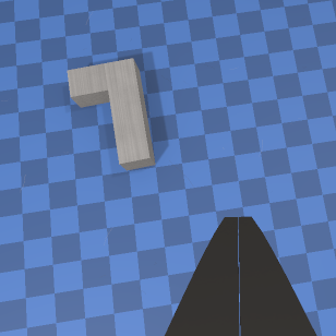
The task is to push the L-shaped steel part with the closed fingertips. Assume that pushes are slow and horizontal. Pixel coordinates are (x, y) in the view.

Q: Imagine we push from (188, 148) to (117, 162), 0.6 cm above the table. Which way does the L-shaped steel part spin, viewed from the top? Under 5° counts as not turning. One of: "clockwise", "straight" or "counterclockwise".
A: clockwise

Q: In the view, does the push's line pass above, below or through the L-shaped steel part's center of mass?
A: Below it

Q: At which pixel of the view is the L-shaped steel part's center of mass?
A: (120, 107)
